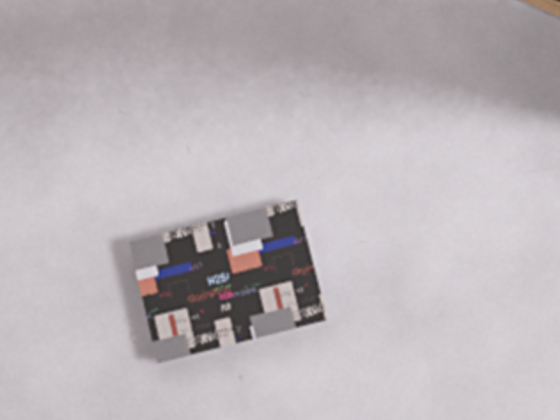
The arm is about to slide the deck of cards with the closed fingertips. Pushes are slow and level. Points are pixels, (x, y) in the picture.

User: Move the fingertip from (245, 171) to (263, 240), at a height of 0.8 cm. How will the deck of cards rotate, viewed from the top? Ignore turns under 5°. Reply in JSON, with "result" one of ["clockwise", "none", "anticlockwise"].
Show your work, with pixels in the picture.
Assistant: In the picture, it goes mostly down.
The center of mass is at (228, 281).
The push's line passes right of the center of mass.
Pushing down, right of the center of mass, turns it clockwise.
Answer: {"result": "clockwise"}
